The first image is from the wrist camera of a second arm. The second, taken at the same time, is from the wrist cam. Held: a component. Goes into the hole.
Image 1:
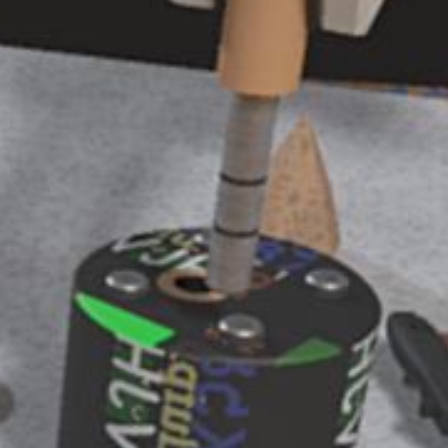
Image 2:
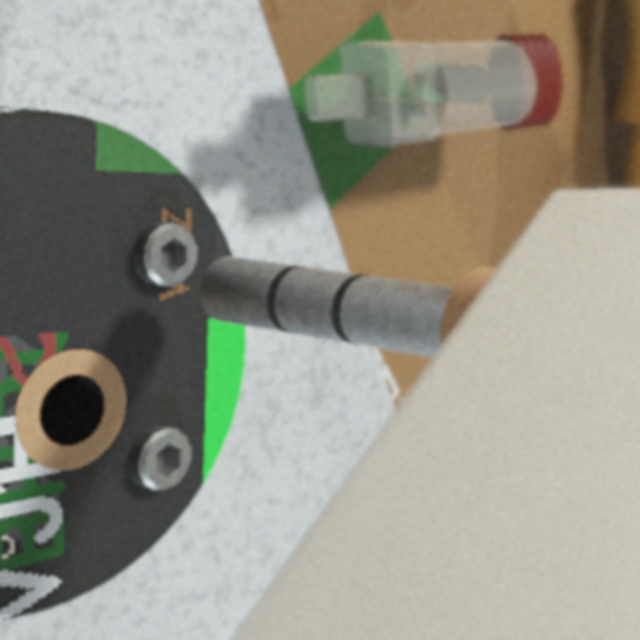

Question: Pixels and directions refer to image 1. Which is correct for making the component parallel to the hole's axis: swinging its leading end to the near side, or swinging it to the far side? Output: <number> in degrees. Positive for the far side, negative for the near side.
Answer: 0

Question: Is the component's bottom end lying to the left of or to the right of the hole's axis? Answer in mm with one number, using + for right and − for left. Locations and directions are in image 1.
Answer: 4.5

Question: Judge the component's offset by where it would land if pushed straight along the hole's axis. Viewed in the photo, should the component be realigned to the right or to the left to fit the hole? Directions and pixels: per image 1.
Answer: Left

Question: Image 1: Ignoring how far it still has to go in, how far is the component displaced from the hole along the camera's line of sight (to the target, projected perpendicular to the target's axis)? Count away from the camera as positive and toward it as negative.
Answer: -14.6 mm

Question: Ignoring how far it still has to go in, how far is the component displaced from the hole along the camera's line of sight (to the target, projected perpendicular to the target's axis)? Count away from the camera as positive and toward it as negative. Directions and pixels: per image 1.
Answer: -14.6 mm

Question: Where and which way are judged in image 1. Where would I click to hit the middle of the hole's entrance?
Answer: [195, 284]

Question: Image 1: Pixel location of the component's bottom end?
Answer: [226, 288]

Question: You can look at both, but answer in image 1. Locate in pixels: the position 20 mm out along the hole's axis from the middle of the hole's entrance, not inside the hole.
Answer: [212, 157]

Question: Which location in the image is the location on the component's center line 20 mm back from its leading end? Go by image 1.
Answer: [246, 153]

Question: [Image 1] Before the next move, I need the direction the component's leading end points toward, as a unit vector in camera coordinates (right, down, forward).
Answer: [-0.03, 0.84, 0.55]

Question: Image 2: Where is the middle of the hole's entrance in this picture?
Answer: [72, 410]

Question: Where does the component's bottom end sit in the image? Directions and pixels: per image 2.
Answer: [220, 288]

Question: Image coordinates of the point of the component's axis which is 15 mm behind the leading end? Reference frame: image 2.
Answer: [343, 307]

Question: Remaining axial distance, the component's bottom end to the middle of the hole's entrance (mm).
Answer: 6.7 mm

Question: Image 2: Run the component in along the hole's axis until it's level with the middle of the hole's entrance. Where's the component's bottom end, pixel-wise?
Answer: [167, 280]

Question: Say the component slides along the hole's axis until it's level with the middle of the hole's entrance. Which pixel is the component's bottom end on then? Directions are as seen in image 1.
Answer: [220, 331]

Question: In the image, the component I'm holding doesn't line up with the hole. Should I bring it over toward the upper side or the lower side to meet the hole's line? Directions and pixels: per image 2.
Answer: lower

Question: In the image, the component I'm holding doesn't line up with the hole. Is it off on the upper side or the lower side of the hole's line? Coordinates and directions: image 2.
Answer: upper

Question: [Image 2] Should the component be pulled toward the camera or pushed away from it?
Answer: pulled
